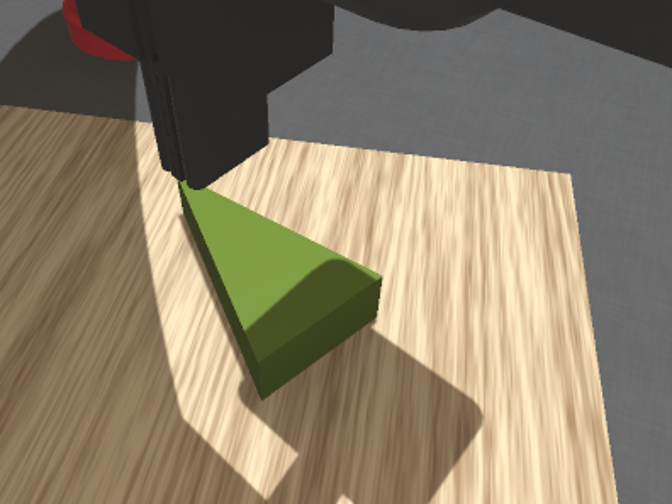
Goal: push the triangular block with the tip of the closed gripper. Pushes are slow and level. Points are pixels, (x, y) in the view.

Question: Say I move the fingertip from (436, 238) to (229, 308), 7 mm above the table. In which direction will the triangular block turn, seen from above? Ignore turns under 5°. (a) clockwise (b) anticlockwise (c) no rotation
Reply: a
